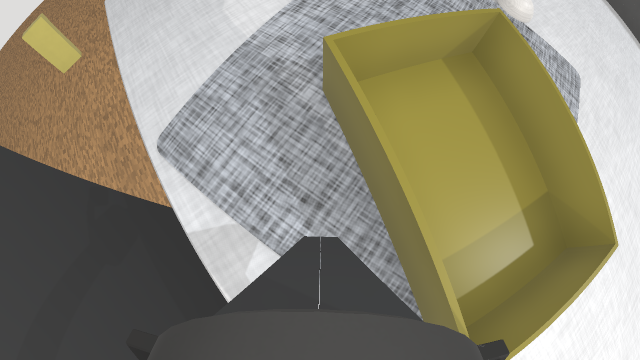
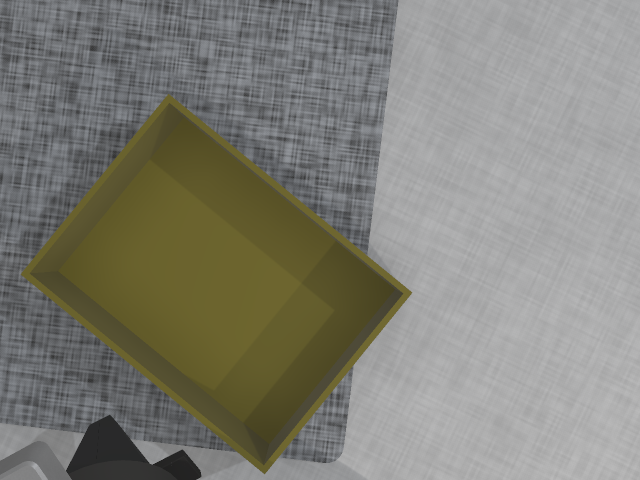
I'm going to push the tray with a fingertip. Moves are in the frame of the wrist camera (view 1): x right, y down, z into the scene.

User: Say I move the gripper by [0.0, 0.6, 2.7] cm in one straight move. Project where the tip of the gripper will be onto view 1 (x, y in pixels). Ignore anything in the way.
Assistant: [320, 244]

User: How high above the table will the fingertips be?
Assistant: 2.0 cm

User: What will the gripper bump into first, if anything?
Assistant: Nothing

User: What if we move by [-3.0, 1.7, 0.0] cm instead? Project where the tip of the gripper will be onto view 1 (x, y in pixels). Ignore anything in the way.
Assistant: [255, 277]

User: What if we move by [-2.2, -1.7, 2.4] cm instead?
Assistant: [277, 200]

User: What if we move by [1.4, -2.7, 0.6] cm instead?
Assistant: [352, 183]

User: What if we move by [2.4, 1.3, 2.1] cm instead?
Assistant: [366, 257]

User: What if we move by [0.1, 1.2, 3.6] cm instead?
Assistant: [321, 249]

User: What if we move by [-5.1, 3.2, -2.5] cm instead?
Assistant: [195, 329]

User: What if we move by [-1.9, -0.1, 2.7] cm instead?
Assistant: [284, 229]
